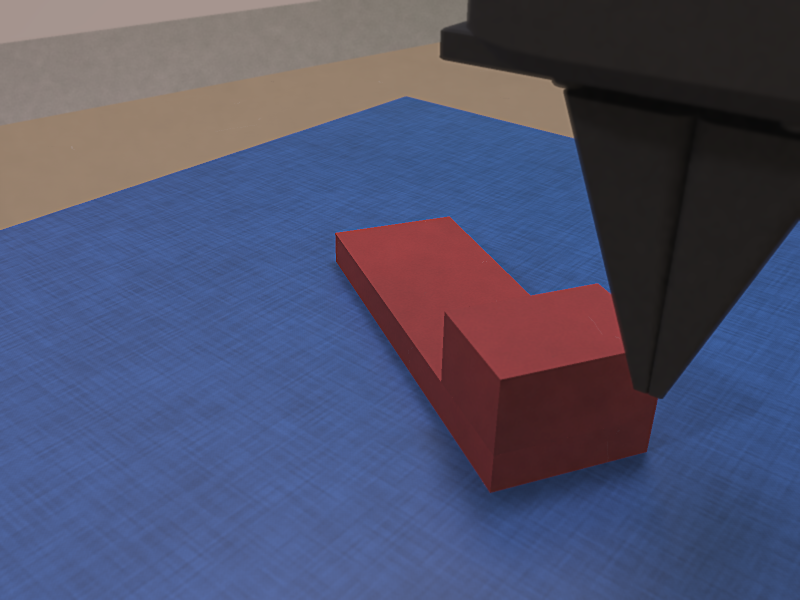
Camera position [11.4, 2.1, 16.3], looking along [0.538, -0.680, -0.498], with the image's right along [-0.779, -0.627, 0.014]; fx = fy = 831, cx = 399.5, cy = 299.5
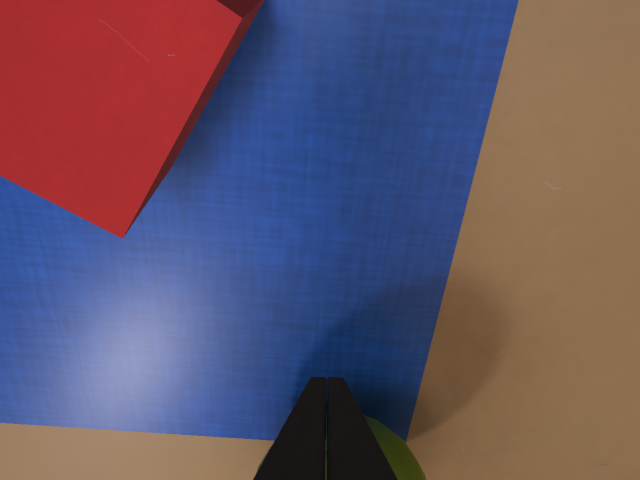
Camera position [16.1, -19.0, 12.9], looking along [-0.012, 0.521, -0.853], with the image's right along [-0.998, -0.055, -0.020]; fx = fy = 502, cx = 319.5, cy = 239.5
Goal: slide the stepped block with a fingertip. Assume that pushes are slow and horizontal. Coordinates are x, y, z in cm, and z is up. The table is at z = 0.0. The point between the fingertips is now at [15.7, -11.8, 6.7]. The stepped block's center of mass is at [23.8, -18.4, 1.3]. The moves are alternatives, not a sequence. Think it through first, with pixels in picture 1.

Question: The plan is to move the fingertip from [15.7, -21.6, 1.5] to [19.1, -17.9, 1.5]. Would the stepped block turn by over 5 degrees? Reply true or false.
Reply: Center of mass: [488, 335]
Path: [761, 376] to [606, 388]
Looking along the push, its line passes 3.8 cm left of the center of mass.
Pushing on the left turns it clockwise.
Answer: true

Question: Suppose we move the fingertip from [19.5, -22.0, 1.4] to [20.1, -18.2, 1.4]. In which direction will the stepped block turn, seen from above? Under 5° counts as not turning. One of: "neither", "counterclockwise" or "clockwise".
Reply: Center of mass: [488, 335]
Path: [651, 331] to [582, 373]
Looking along the push, its line passes 3.6 cm left of the center of mass.
Pushing on the left turns it clockwise.
Answer: clockwise
